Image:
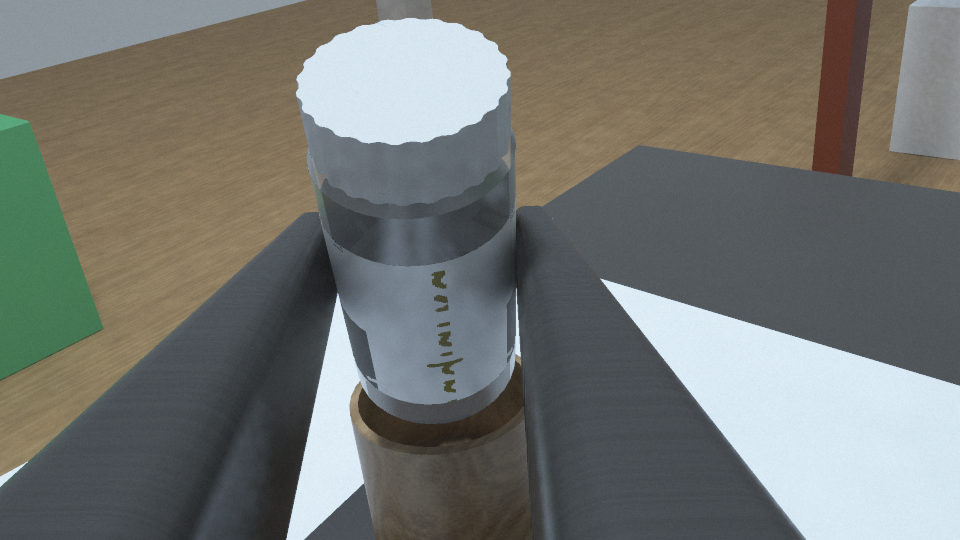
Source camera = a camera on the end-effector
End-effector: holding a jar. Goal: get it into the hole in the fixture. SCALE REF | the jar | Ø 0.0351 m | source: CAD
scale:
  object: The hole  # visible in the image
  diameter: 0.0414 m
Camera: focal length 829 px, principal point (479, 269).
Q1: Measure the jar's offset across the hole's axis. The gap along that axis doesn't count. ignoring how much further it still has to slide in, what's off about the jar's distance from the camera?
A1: it's too close
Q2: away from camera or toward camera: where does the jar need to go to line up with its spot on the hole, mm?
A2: away from camera, 8.6 mm
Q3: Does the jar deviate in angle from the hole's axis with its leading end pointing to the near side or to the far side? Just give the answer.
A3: Far side
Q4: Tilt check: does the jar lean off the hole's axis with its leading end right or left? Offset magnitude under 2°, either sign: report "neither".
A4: neither
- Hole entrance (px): (443, 390)
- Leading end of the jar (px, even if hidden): (436, 360)
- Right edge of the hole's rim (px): (527, 377)
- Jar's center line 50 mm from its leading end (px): (417, 196)
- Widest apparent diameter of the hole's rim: 172 px
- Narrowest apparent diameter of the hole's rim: 100 px
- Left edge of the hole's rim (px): (358, 403)
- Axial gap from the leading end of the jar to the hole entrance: 14.4 mm
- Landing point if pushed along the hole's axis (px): (444, 412)
